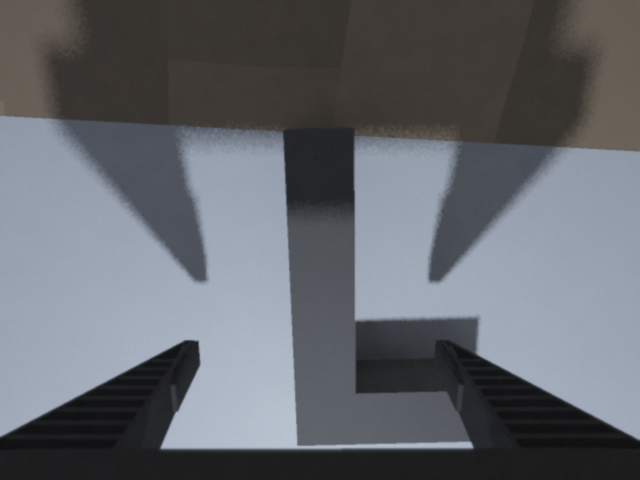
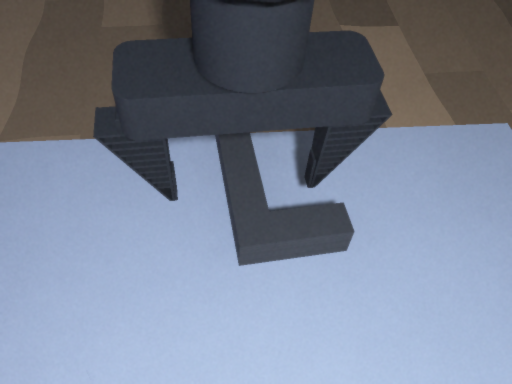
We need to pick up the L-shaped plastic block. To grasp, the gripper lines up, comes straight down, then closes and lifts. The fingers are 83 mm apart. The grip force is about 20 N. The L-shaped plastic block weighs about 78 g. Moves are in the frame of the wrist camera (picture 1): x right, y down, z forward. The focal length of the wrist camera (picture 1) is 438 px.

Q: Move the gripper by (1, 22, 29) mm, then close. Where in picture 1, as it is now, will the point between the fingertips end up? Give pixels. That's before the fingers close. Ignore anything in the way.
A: (319, 387)

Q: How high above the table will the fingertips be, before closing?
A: 3 mm

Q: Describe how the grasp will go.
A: A finger hits the L-shaped plastic block on the way in.

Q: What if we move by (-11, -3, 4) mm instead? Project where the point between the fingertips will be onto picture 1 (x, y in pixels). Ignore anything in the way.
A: (286, 342)
